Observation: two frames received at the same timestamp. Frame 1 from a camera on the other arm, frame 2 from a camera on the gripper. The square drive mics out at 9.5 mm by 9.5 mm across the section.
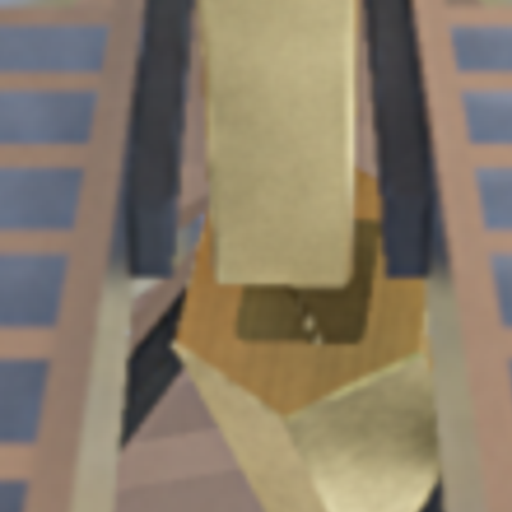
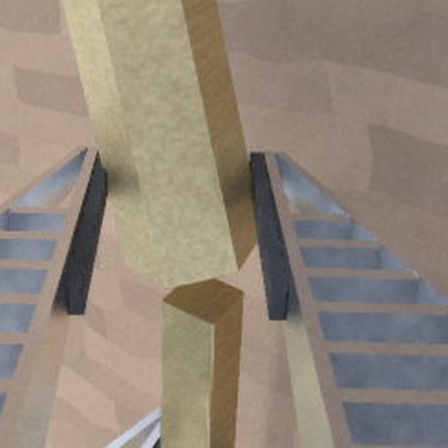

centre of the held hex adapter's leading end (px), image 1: [308, 279]
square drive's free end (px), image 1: [283, 222]
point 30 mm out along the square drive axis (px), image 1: [285, 428]
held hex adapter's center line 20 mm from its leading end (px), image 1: [372, 417]
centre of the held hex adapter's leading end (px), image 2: [195, 251]
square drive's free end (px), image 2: [203, 296]
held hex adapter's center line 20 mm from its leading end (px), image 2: [168, 129]
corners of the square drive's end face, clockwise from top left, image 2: [160, 300], [194, 269], [245, 291], [213, 325]
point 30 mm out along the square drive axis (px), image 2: [210, 119]
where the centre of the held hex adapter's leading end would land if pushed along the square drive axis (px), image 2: [193, 291]
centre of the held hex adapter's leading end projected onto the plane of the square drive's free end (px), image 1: [308, 223]
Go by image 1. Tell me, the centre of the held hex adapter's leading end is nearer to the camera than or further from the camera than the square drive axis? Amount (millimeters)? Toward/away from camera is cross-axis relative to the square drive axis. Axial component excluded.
0.1 mm nearer
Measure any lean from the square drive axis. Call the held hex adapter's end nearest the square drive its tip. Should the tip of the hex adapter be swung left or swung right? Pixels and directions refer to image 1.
It should be swung right.
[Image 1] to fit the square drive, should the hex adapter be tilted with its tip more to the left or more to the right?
right
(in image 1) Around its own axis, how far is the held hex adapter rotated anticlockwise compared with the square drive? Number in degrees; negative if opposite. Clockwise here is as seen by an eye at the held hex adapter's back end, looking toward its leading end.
9
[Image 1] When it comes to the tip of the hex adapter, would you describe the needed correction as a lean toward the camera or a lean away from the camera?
Toward
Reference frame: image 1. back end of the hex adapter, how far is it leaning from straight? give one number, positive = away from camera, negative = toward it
-2°
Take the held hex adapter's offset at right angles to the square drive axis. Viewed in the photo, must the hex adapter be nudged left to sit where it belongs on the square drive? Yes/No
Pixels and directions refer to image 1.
Yes
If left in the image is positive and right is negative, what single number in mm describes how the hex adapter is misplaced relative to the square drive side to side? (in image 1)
-1.8 mm
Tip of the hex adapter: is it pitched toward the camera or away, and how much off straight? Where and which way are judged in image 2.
Toward, 6°
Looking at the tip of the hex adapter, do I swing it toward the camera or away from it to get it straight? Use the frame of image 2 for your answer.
Away
